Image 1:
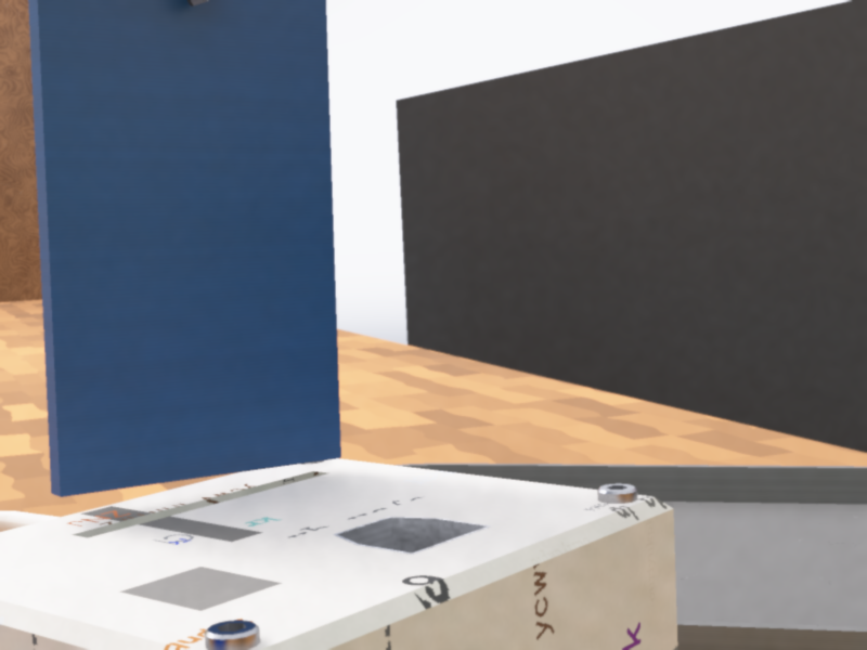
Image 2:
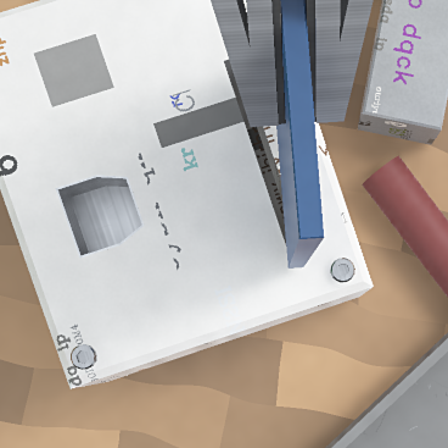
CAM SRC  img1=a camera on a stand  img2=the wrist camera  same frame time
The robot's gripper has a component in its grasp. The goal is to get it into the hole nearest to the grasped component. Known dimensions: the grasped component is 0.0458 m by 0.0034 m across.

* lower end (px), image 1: (204, 475)
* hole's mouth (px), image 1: (211, 501)
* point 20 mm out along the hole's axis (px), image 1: (202, 364)
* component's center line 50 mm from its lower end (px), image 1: (191, 135)
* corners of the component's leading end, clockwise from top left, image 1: (51, 494), (330, 456), (341, 458), (60, 497)
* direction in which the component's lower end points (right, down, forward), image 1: [0.03, 1.00, 0.06]
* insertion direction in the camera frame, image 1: [0.05, 0.99, 0.10]
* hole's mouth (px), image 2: (265, 159)
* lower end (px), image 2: (287, 162)
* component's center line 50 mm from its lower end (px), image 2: (291, 118)
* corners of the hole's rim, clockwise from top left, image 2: (223, 60), (239, 55), (307, 256), (291, 261)
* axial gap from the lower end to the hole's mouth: 2.9 mm
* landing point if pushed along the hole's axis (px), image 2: (287, 164)
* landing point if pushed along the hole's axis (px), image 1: (206, 494)

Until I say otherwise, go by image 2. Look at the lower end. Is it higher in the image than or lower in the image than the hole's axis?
lower

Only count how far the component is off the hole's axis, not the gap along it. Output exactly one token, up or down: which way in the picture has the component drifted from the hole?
down

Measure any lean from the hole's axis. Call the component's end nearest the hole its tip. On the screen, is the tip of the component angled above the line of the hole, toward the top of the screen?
Yes

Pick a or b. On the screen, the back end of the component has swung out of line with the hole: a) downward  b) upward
a

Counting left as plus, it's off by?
-4.8 mm

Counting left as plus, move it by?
4.8 mm

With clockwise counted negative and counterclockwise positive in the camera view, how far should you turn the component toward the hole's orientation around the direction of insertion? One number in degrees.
+14.0°

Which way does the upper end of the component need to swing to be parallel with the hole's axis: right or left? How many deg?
left, 1.0°
